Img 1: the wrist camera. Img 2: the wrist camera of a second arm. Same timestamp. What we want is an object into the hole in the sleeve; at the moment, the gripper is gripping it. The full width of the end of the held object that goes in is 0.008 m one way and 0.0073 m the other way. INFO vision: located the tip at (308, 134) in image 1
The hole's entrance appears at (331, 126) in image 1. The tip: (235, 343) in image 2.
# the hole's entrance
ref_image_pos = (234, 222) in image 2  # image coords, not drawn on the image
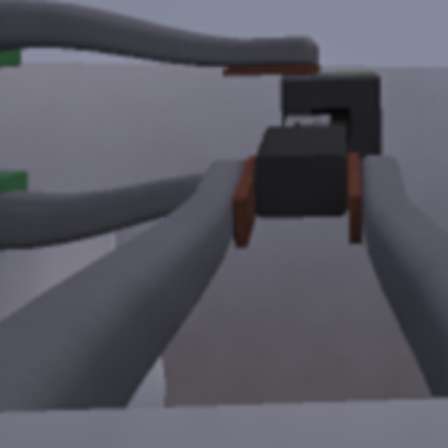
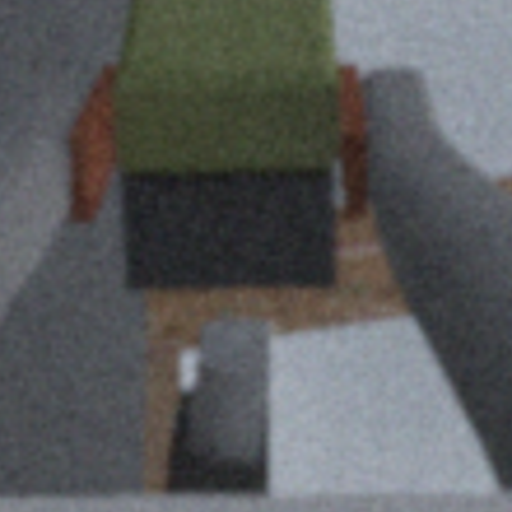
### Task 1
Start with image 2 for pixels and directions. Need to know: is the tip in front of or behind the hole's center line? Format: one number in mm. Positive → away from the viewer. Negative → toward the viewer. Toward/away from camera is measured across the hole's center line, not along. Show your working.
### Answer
Tip at (235, 343), hole at (234, 222)
Gap along the axis ≈ 11.4 mm
Pushed straight in, it lands at (233, 253)
Its miss has a component of 30.9 px toward the viewer
Scale that way ≈ 6.6 px/mm
Offset = 30.9 / 6.6 = 4.7 mm
Answer: -4.7
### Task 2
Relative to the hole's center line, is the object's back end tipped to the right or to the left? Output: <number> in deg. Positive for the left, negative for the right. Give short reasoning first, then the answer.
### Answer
Tip at (235, 343)
10 mm back along its center line: (226, 419)
If it were straight, that would be at (237, 416)
The difference has a component of 11.4 px to the left
At about 9.65 px/mm, that's 11.4 / 9.65 = 1.2 mm
Its back end leans asin(1.2 / 10) = 7° that way, so its tip points to the right
Answer: 7
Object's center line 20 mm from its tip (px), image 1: (304, 165)
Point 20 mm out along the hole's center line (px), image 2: (238, 373)
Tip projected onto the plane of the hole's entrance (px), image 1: (308, 127)
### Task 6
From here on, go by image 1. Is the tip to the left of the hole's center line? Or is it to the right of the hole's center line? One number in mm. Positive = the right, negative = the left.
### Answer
-4.7
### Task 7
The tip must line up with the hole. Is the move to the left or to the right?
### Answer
Right
